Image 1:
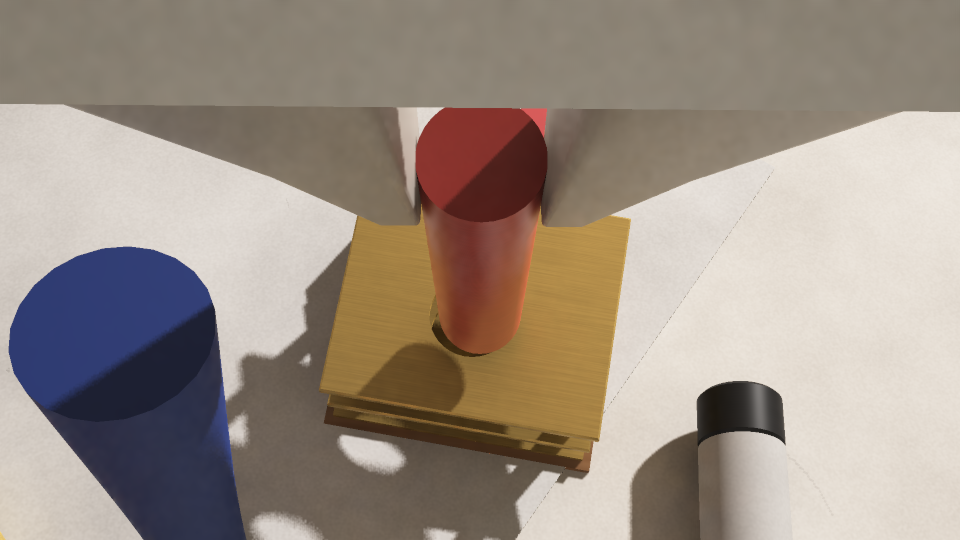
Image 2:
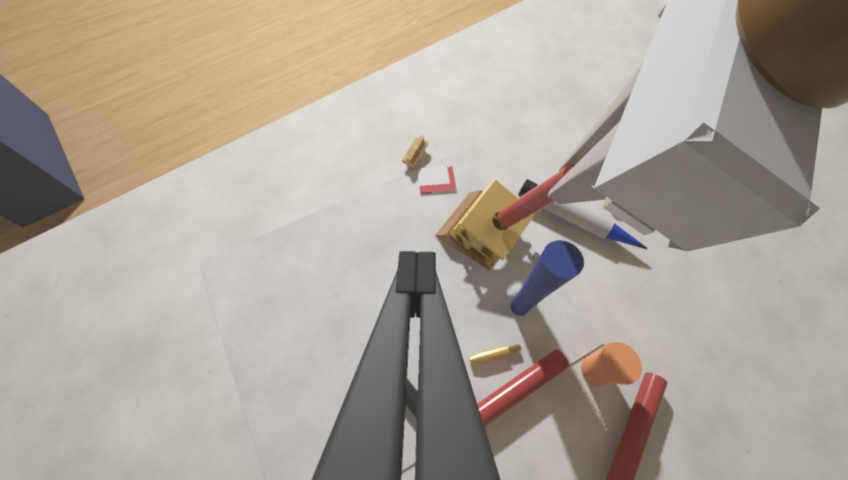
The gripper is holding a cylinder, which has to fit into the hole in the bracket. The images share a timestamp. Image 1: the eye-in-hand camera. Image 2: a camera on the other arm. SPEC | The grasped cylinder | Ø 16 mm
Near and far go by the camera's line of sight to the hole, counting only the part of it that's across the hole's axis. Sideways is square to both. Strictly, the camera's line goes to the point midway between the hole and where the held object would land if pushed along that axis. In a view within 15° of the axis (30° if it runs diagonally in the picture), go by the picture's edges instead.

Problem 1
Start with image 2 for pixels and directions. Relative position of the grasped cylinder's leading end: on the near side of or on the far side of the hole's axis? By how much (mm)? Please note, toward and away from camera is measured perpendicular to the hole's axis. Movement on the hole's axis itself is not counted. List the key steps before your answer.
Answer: Image 2: tip at (506, 217), hole at (501, 221)
Image 1: tip at (480, 313), hole at (471, 315)
Let g be the gap along the axis, d the offset away from image 2's camera, and s the offset downward in image 2
s ≈ 0.5 mm
In image 2 it looks 4.9 mm out along the axis: 0.54 g + 0.84 d = 4.9
In image 1 it looks 1.6 mm across the axis (right is positive): 0.93 d - 0.36 s = 1.6
Solving: g = 6.1 mm, d = 1.9 mm
Answer: 1.9 mm to the far side
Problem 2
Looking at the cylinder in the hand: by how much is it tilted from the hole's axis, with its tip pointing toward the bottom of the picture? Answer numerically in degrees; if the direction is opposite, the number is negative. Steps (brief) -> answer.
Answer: Tip at (506, 217)
50 mm back along its center line: (540, 197)
If it were straight, that would be at (538, 194)
The difference has a component of 3.5 px toward the bottom of the picture
At about 1.42 px/mm, that's 3.5 / 1.42 = 2.5 mm
Its rear end leans asin(2.5 / 50) = 3° that way, so its tip points toward the top of the picture
Answer: -3
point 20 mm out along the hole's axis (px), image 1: (473, 287)
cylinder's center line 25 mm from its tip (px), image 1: (480, 282)
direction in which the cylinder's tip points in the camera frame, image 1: [0.00, 0.25, 0.97]
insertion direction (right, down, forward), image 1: [-0.02, 0.29, 0.96]
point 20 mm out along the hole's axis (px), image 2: (512, 212)
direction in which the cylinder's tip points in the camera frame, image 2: [-0.27, 0.24, 0.93]
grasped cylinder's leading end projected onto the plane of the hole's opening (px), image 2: (503, 220)
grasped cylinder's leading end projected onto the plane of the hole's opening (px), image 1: (479, 321)
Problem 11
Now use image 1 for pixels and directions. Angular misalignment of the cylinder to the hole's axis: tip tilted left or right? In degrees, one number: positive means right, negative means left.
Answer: 1
